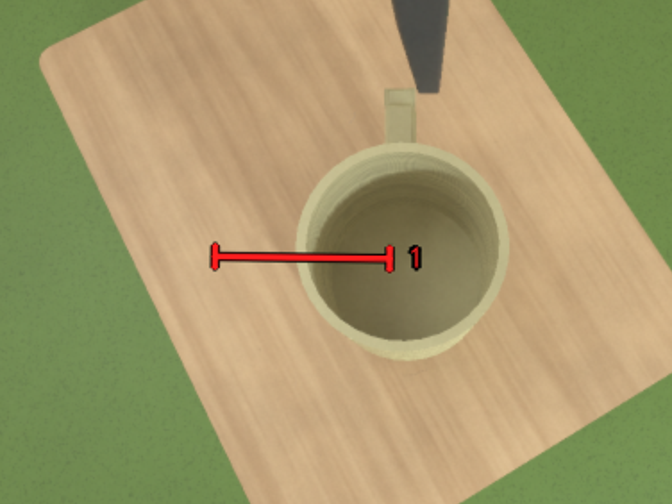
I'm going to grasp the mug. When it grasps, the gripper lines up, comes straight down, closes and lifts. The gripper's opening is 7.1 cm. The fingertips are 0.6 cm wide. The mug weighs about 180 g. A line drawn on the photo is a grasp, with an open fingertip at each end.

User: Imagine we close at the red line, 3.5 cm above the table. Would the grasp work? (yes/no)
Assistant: yes
